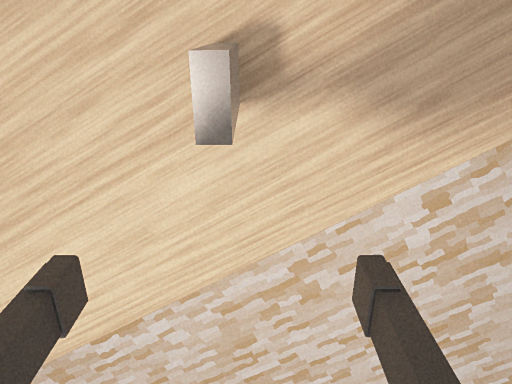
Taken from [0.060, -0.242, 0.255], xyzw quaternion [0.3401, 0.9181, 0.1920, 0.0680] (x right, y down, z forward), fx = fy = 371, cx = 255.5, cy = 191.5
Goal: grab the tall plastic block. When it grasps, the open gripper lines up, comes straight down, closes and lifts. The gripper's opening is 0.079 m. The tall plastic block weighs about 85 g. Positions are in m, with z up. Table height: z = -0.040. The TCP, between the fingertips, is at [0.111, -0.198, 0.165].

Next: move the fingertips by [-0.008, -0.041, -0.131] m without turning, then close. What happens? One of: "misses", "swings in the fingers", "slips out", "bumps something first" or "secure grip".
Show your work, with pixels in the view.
Open fingertips: [132, 88] and [269, 88]
Their height above the table: 0.074 m
Way in: clear.
The fingers overlap it by 0.037 m from their tips.
Width at the pads: 0.021 m
Once gripped, the pads press on it head-on.
Weight: about 85 g
Center of mass: [220, 84], 0.000 m horizontally from the middle of where it's gripped
The pads can hold that.
Answer: secure grip
